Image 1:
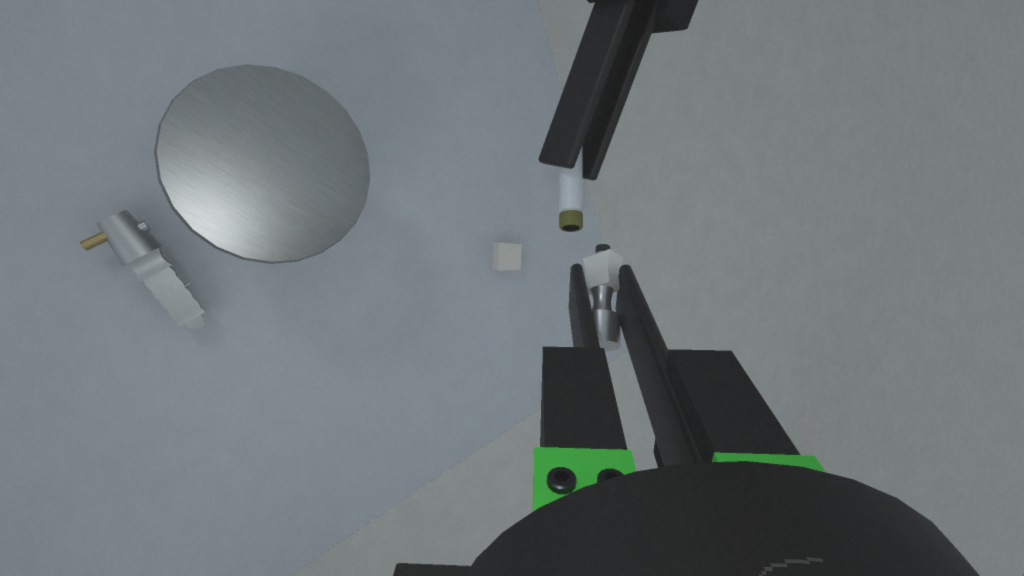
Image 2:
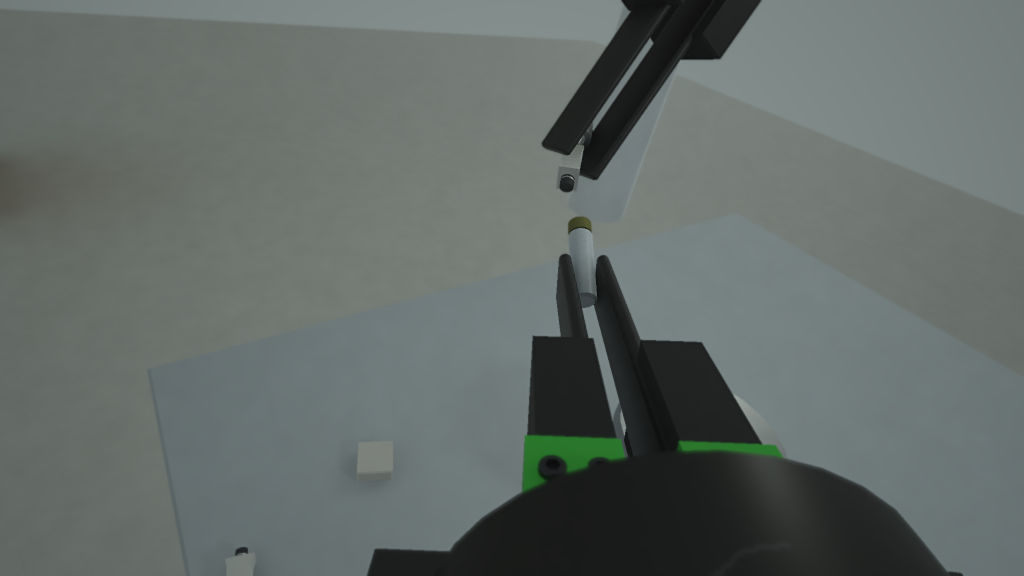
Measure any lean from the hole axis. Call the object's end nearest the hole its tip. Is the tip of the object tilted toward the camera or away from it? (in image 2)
away

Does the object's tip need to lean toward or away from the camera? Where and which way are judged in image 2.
It needs to lean toward the camera.

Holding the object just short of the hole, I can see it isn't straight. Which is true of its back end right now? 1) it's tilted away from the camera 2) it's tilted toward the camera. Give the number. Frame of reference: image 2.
2

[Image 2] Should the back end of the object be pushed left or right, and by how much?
Left, 9°

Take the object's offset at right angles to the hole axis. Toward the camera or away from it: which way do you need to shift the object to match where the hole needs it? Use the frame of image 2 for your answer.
Away

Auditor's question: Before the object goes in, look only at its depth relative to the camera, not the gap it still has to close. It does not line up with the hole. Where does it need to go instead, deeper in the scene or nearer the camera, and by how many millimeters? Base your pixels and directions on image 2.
Deeper in the scene, 12 mm

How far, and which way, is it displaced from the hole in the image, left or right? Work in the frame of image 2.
5 mm left

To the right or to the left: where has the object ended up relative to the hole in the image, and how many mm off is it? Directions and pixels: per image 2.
To the left, 5 mm
